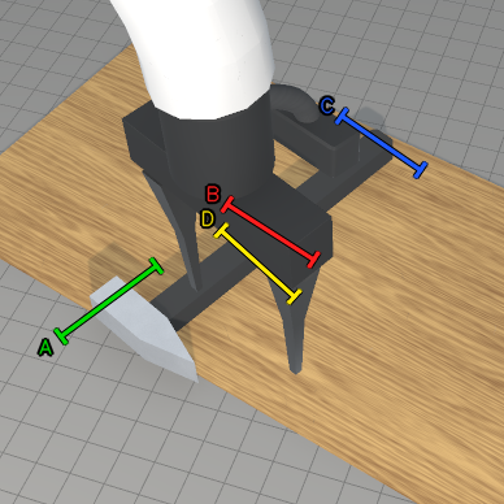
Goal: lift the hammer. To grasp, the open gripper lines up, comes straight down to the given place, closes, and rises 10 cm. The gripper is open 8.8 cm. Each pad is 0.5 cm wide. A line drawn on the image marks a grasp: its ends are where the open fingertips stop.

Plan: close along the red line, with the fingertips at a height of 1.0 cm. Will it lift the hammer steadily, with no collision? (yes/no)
no
